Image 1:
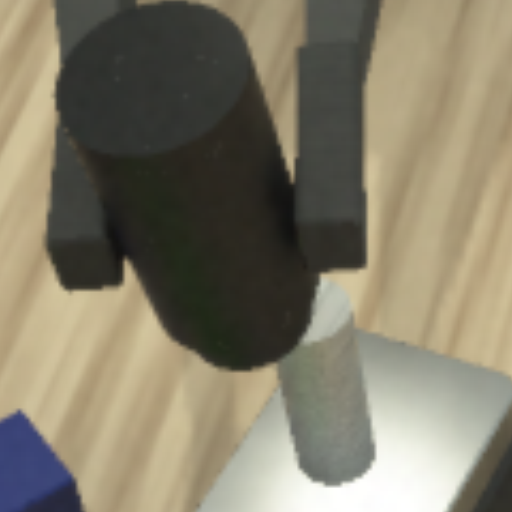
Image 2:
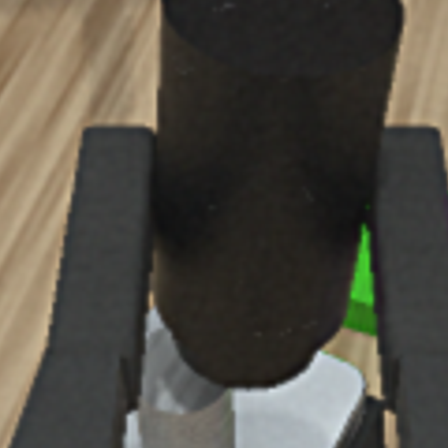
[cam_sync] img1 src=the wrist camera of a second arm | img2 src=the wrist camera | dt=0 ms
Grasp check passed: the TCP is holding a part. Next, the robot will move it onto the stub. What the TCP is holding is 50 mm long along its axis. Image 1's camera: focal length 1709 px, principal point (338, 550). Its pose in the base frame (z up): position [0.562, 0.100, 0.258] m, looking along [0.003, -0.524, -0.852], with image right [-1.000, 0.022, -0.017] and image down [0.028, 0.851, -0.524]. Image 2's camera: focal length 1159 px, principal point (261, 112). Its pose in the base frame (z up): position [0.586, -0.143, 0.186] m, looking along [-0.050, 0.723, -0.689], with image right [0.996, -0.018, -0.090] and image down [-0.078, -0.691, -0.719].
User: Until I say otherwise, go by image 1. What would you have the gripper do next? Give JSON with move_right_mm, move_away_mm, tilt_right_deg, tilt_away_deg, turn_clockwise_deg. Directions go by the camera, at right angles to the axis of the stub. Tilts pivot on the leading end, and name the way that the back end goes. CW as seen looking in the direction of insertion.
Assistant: {"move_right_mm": 8.4, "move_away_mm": 1.9, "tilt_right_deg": 5, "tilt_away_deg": 6, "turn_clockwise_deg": 0}
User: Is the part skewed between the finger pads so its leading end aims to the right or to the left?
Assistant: Right
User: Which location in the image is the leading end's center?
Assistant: (249, 317)
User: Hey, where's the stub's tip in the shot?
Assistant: (307, 309)
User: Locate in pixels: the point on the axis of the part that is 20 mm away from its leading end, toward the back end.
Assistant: (214, 231)
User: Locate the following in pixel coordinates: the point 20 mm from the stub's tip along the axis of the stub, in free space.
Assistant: (287, 210)
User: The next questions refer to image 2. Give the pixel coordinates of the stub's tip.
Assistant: (182, 366)
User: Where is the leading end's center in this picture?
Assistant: (246, 330)
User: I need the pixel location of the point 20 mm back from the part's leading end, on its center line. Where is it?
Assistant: (259, 217)
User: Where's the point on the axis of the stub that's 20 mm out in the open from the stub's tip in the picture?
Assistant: (176, 273)
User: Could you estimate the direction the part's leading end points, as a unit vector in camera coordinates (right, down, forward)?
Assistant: [-0.08, 0.77, 0.64]
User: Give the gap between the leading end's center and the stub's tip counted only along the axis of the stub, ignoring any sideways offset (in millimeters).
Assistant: 3.1
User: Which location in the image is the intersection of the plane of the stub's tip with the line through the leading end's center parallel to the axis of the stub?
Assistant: (246, 344)
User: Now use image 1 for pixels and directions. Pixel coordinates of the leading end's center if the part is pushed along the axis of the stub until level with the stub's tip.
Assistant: (253, 331)
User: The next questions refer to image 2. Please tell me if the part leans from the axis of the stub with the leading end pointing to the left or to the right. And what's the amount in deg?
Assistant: 4° left
